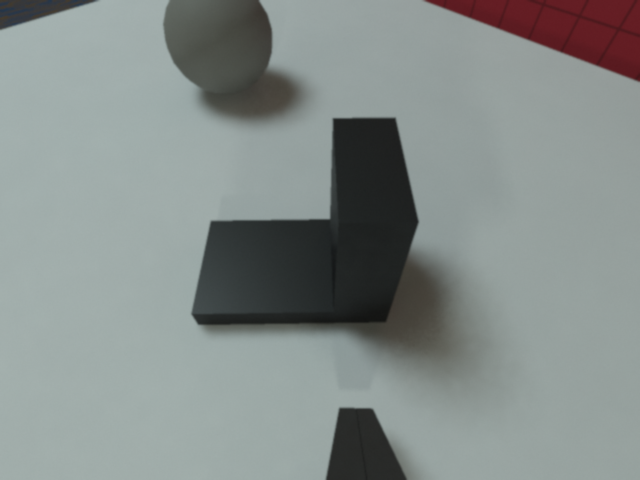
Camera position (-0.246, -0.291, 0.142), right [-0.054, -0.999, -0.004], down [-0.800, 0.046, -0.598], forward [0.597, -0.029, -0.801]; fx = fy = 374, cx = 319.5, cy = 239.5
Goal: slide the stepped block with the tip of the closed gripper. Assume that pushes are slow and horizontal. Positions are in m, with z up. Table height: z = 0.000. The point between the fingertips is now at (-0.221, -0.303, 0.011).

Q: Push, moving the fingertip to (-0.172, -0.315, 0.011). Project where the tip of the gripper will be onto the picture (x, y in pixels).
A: (370, 285)

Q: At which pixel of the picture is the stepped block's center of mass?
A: (331, 241)

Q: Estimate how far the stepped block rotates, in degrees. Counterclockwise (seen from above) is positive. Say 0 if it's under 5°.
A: 13
